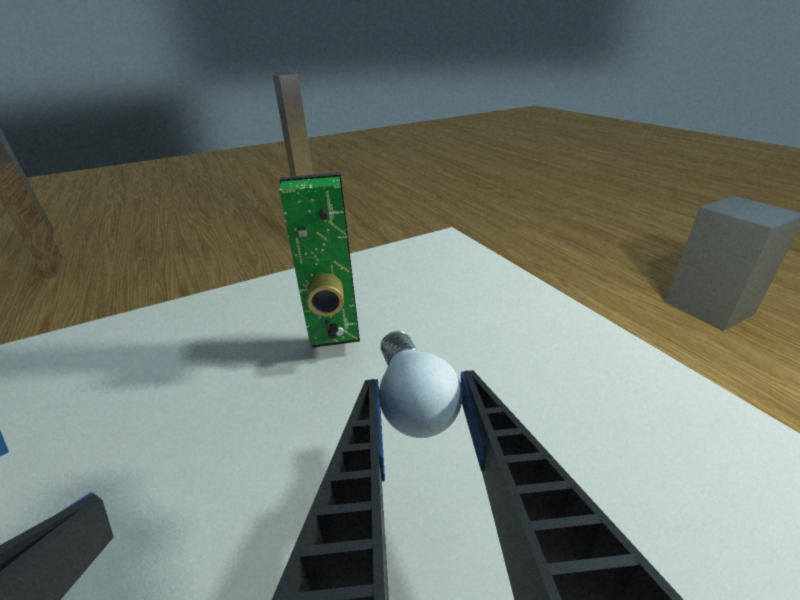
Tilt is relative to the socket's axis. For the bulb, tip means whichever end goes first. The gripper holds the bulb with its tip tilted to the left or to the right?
The tip is tilted to the left.
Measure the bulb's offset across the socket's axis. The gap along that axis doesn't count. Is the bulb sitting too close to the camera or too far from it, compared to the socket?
Too close
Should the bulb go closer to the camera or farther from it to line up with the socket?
Farther
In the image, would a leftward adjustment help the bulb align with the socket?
Yes
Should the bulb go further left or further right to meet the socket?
left
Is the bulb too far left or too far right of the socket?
right
